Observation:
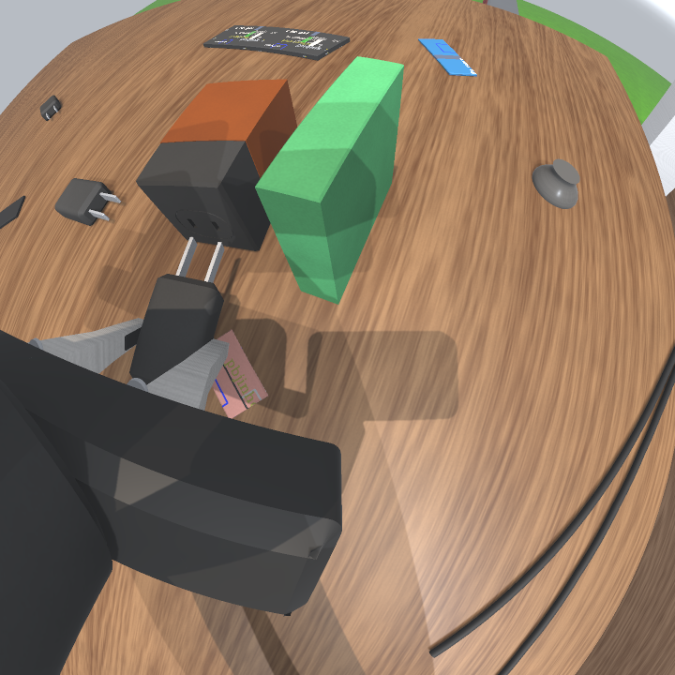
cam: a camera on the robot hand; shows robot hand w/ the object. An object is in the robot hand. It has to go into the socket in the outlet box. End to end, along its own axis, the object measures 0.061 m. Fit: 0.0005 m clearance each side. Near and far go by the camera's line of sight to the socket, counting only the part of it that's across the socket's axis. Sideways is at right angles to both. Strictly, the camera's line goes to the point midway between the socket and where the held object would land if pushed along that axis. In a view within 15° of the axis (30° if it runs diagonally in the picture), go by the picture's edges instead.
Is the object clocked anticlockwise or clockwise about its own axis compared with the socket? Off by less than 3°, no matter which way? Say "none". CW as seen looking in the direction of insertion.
Clockwise
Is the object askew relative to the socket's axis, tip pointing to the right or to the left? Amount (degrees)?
Left, 3°
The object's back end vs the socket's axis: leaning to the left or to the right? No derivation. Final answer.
Right
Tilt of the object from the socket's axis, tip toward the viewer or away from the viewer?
Away
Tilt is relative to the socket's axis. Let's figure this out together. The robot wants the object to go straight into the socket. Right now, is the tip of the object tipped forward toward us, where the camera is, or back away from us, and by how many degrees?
Back away from us, 2 degrees.
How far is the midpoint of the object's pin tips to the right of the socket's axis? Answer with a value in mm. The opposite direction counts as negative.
4.7
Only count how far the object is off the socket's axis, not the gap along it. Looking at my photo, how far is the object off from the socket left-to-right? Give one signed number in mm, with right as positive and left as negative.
+4.7 mm
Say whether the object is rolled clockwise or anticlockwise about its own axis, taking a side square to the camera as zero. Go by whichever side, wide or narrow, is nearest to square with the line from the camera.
Anticlockwise
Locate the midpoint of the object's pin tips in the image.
(207, 242)
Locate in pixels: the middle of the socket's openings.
(204, 224)
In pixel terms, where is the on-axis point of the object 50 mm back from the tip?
(169, 361)
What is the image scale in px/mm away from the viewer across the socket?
0.9
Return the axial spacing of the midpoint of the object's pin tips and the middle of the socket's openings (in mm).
7.7 mm
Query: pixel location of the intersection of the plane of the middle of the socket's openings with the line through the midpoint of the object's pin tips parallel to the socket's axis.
(214, 226)
